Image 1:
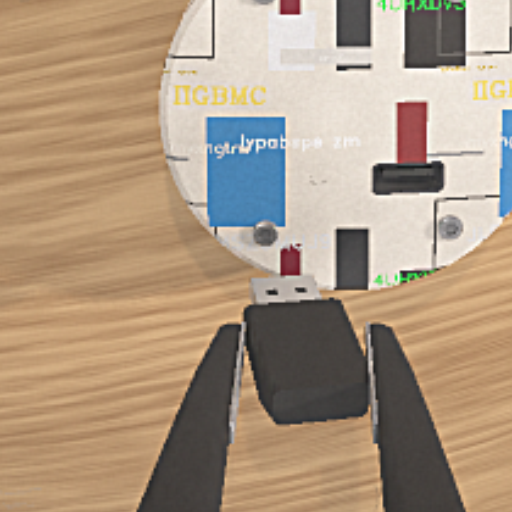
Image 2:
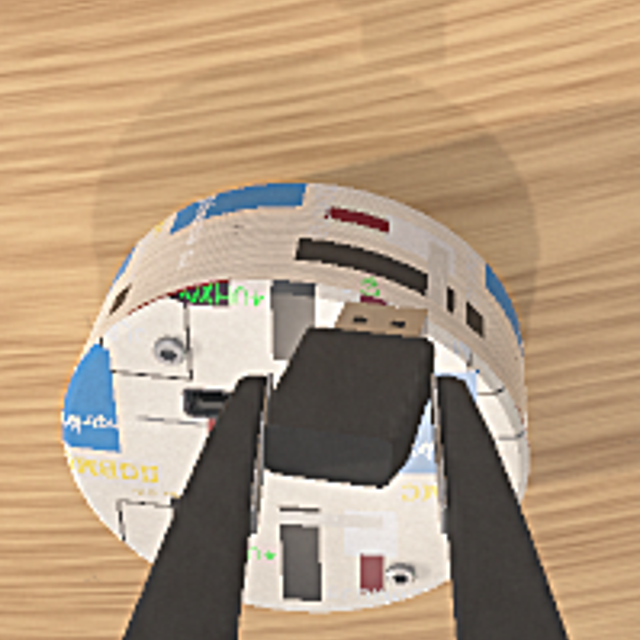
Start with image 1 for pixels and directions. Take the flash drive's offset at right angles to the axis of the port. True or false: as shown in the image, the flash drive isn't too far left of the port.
False
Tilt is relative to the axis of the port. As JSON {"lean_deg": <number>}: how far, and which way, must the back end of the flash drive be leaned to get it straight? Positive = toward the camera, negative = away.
{"lean_deg": 9}
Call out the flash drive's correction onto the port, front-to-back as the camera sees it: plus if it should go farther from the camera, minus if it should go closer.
-14.3 mm
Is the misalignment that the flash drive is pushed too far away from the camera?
Yes
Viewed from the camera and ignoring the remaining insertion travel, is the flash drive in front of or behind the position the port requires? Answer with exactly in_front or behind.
behind
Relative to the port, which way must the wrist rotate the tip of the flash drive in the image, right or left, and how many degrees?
Right, 6 degrees
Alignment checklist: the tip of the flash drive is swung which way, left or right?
left
